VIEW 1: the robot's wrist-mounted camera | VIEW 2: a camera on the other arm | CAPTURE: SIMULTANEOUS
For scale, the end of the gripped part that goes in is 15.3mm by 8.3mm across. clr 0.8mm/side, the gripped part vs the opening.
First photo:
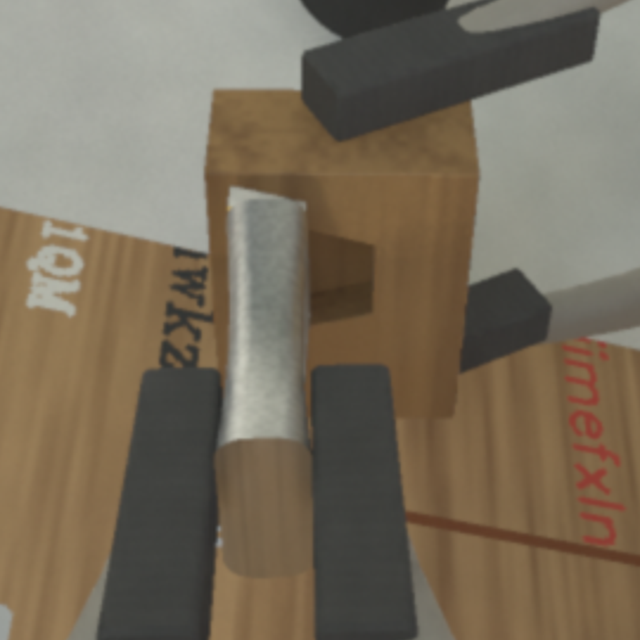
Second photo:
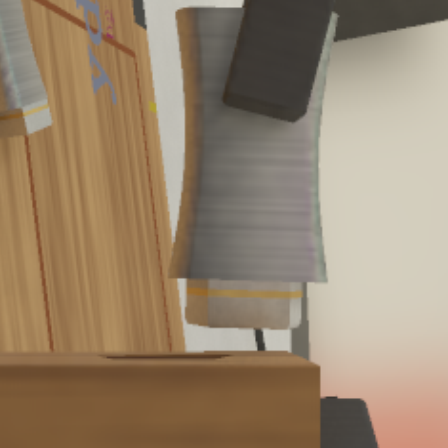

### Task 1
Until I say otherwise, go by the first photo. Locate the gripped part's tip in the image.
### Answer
(269, 235)
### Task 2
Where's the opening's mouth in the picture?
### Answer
(333, 280)
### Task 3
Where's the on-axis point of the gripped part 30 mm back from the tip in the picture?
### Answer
(267, 434)
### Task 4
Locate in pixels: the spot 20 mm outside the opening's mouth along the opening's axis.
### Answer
(333, 406)
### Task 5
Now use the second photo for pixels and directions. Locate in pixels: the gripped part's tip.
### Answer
(245, 326)
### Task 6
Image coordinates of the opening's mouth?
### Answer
(164, 357)
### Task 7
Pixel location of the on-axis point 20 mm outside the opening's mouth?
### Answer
(163, 192)
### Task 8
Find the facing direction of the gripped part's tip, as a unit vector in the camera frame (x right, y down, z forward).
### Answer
[-0.03, 1.00, 0.04]
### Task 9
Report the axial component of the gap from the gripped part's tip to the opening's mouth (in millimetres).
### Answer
3 mm
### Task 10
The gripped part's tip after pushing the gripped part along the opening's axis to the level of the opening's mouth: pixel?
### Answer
(245, 353)
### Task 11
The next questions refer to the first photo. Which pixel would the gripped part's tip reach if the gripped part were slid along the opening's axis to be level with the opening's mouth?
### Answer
(271, 215)
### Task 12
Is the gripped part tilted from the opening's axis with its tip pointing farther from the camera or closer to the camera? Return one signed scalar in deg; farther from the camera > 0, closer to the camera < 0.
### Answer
1.9
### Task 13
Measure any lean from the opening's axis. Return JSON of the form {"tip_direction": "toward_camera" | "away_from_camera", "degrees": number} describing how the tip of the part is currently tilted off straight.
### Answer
{"tip_direction": "away_from_camera", "degrees": 1.9}
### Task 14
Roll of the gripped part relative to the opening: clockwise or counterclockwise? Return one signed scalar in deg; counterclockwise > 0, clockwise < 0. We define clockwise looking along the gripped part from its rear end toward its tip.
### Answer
0.9
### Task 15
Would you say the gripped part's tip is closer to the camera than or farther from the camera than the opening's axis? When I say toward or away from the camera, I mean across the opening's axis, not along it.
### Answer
Closer
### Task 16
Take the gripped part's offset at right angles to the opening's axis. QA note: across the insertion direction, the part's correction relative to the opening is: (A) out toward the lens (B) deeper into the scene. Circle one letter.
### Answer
B
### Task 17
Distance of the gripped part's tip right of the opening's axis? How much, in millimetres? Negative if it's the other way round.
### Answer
-8
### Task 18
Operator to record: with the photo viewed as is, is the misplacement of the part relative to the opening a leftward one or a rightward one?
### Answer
Leftward
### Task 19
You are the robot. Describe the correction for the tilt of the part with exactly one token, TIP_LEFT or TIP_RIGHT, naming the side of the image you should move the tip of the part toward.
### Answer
TIP_RIGHT
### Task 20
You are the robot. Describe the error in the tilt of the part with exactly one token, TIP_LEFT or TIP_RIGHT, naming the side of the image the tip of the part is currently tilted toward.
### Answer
TIP_LEFT
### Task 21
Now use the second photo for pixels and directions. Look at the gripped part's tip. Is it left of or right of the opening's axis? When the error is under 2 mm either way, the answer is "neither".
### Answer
Right
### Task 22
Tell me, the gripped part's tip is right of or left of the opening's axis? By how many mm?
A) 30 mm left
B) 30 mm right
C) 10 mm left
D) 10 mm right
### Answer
D
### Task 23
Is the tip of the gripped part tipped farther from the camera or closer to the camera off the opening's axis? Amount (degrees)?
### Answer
Farther, 1.5°
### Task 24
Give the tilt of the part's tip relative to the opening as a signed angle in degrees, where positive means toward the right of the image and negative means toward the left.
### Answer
-1.9°
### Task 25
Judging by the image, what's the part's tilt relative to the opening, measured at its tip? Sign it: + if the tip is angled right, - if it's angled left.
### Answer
-1.9°
